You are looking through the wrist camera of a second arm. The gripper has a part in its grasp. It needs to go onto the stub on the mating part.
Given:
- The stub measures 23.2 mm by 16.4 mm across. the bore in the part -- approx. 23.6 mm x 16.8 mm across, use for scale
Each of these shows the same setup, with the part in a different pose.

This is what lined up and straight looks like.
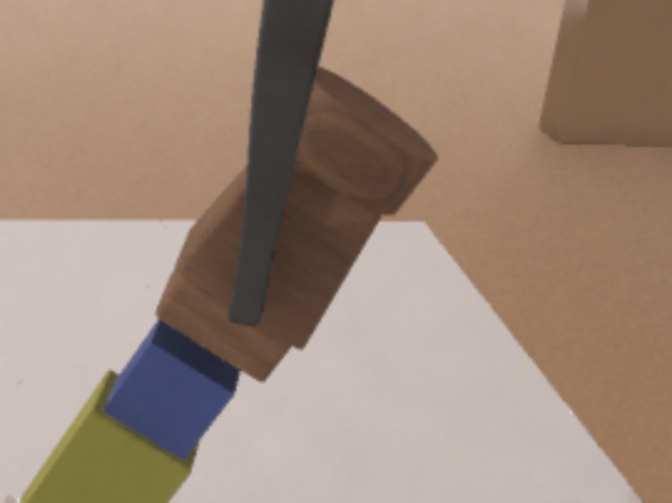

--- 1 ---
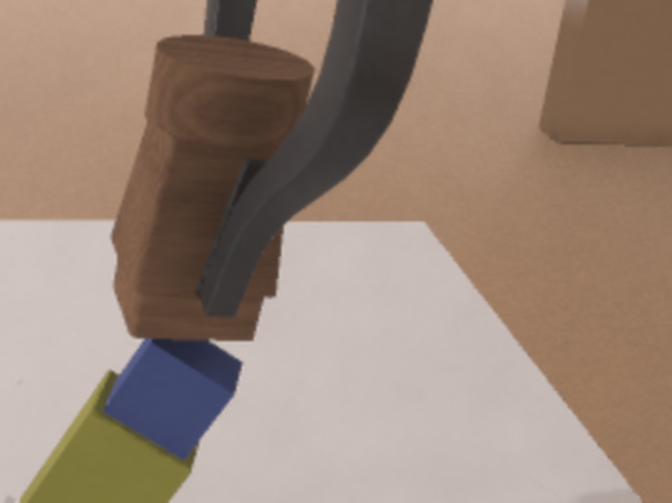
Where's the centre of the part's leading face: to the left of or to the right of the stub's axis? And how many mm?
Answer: left, 9 mm
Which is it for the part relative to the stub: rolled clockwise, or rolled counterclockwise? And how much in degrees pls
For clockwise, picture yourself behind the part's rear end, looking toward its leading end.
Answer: counterclockwise, 24°
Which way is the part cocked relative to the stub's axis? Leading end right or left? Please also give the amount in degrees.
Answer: right, 20°
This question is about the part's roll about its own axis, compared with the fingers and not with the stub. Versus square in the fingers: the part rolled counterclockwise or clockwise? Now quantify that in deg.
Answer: counterclockwise, 2°
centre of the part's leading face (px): (182, 312)

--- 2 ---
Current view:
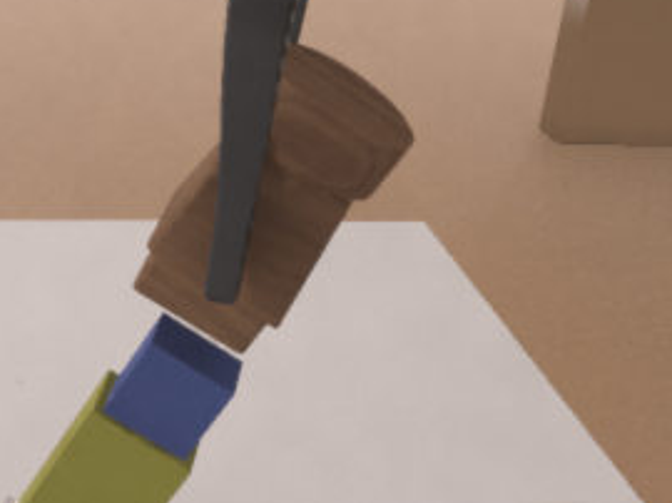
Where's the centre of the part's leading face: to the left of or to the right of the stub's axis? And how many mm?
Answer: left, 8 mm
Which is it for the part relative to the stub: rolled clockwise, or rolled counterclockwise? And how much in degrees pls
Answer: 0°
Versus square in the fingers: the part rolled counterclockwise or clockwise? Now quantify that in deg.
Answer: 0°
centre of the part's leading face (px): (200, 293)

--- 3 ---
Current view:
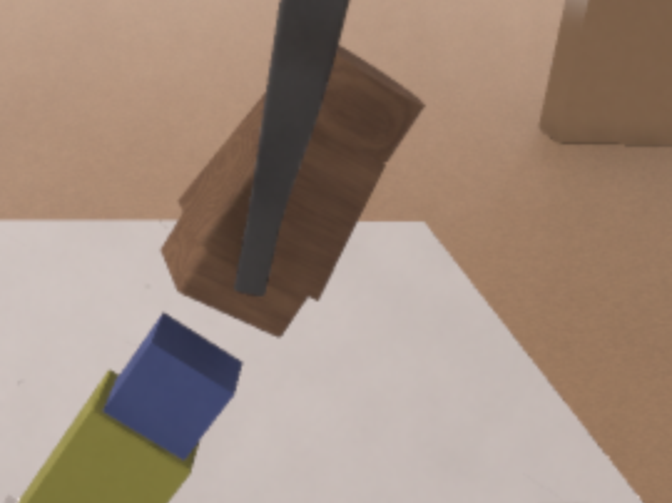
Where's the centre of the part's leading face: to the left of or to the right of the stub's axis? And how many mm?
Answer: left, 4 mm
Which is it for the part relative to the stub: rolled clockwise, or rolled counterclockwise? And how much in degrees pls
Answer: counterclockwise, 19°
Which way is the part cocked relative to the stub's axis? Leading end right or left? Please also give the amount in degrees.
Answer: right, 3°
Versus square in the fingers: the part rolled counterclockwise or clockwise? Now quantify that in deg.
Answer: counterclockwise, 13°
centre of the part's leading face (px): (220, 293)
